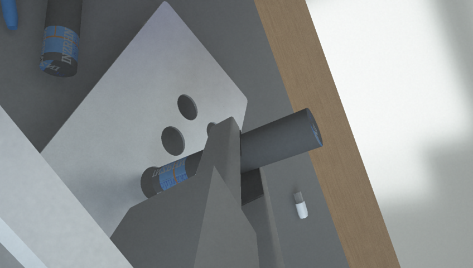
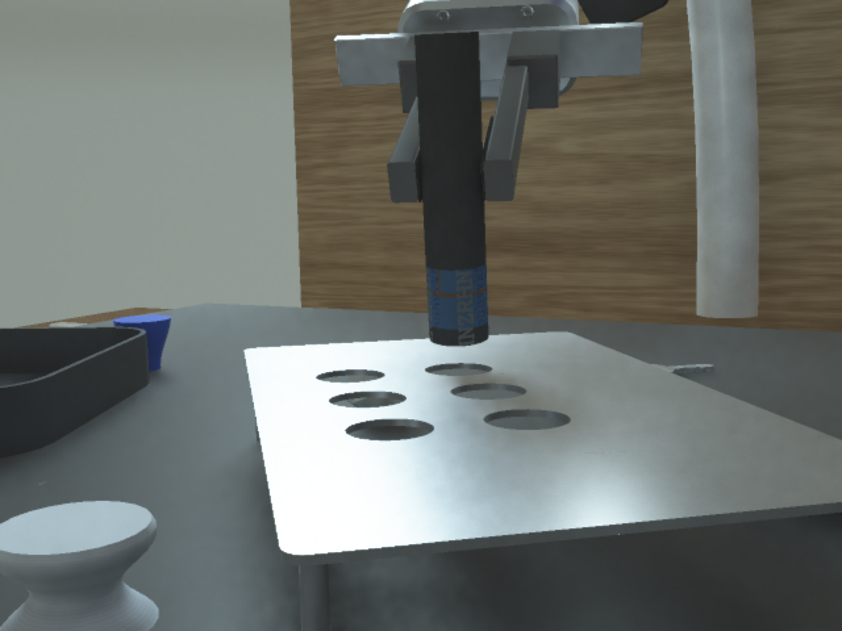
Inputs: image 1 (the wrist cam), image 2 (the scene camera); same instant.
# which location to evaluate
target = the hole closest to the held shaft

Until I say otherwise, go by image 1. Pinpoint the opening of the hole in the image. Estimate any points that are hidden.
(155,183)

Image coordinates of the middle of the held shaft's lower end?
(164,182)

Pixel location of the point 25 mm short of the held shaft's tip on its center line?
(196,170)

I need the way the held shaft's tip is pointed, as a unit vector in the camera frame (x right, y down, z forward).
[-0.85, 0.35, 0.40]

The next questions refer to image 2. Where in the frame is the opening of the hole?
(458,369)

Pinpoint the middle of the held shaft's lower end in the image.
(459,337)

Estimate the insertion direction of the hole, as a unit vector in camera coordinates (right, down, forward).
[0.02, 0.99, 0.13]

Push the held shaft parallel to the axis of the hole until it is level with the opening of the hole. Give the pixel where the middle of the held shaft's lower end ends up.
(459,368)

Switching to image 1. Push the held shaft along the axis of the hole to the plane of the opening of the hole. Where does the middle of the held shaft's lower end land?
(153,185)

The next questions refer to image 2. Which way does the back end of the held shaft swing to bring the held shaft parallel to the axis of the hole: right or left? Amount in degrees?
1 degree right

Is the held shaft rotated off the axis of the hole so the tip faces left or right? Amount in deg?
1 degree right

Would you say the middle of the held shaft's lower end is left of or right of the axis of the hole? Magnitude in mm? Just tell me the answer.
0 mm

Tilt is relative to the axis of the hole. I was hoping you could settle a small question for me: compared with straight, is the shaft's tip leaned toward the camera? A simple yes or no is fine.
No

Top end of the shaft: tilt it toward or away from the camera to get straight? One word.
away

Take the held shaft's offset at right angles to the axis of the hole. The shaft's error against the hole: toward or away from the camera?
Away

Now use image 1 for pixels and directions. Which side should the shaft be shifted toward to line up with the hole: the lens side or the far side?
the far side

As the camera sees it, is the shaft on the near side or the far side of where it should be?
the near side
